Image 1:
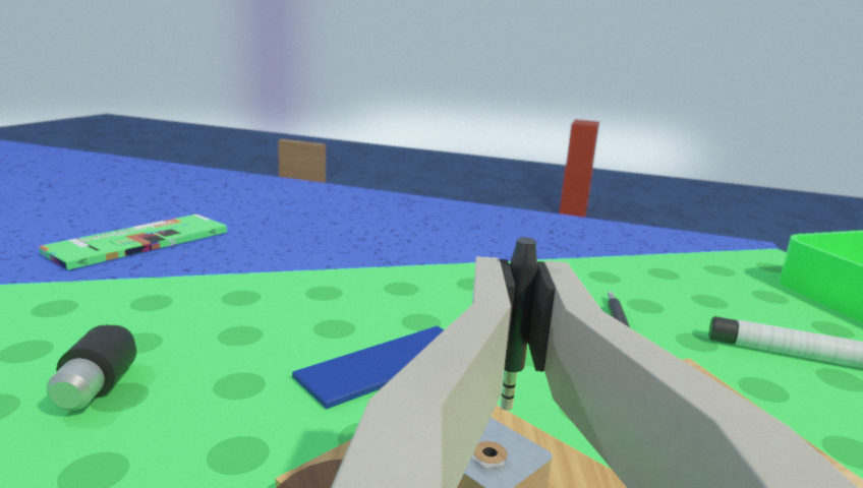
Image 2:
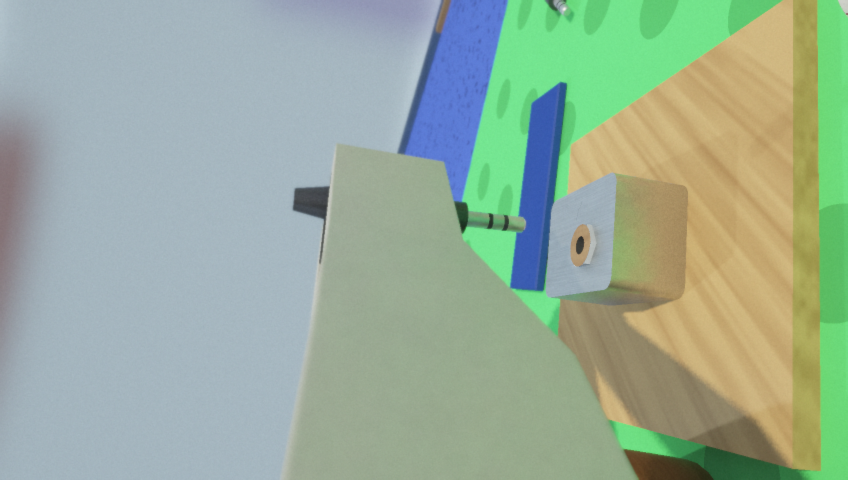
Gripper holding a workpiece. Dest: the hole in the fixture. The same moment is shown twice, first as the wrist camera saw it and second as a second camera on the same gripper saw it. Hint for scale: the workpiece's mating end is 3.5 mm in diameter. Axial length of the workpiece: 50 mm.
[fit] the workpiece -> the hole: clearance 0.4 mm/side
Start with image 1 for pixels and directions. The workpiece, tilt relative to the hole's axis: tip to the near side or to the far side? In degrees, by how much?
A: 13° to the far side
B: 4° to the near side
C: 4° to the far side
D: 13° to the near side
C

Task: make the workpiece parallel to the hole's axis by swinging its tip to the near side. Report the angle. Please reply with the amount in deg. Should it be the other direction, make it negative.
4

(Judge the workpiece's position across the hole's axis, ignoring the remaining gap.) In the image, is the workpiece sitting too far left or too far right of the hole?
Right

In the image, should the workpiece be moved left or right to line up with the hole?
Left

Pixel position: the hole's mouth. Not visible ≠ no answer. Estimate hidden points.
[490, 452]

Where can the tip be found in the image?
[506, 408]

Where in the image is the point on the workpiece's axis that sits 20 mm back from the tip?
[513, 345]

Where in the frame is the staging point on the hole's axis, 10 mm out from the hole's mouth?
[493, 421]

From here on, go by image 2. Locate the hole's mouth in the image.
[580, 245]

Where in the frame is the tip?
[523, 225]

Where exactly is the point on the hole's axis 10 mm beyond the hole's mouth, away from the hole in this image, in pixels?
[539, 239]

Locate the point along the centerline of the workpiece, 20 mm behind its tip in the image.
[436, 215]

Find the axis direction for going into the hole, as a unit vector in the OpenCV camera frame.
[0.97, 0.14, 0.19]

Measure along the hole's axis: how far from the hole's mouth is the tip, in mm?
14.8 mm

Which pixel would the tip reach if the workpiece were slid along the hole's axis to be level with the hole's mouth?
[585, 234]

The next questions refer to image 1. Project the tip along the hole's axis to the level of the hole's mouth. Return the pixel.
[501, 453]
